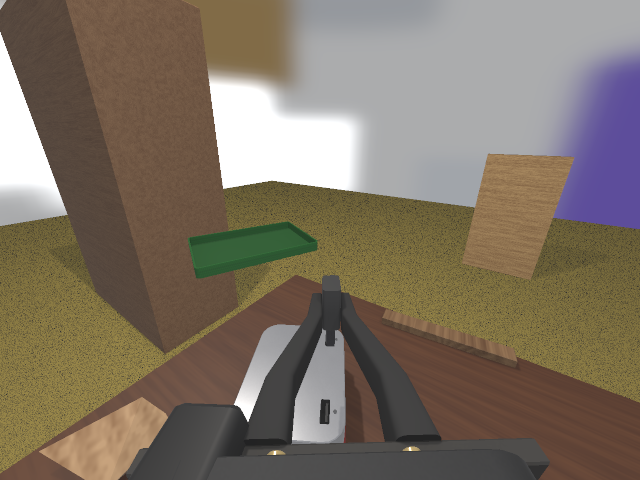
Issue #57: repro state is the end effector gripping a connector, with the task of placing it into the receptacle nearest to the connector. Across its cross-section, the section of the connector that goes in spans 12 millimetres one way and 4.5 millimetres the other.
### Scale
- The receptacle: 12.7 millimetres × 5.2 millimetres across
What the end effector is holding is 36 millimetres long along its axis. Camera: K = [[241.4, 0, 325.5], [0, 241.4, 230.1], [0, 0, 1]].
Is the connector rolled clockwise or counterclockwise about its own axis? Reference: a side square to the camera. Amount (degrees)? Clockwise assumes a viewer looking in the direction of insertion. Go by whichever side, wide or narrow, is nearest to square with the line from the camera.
Counterclockwise, 4 deg
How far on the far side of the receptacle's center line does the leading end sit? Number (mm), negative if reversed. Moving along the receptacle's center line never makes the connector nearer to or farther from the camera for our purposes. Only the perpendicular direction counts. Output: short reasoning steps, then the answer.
Leading end at (330, 338), receptacle at (325, 411)
Gap along the axis ≈ 33.1 mm
Pushed straight in, it lands at (328, 380)
Its miss has a component of 30.4 px away from the camera
Scale that way ≈ 1.72 px/mm
Offset = 30.4 / 1.72 = 17.7 mm
Answer: +17.7
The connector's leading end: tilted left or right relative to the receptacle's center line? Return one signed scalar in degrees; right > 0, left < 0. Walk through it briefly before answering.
Leading end at (330, 338)
30 mm back along its center line: (331, 292)
If it were straight, that would be at (331, 292)
The difference has a component of 0.3 px left
At about 1.93 px/mm, that's 0.3 / 1.93 = 0.2 mm
Its top leans asin(0.2 / 30) = 0° that way
Answer: 0
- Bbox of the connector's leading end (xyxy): [325, 330, 334, 346]
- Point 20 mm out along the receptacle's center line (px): (325, 384)
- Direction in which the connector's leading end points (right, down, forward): [-0.01, 0.94, 0.35]
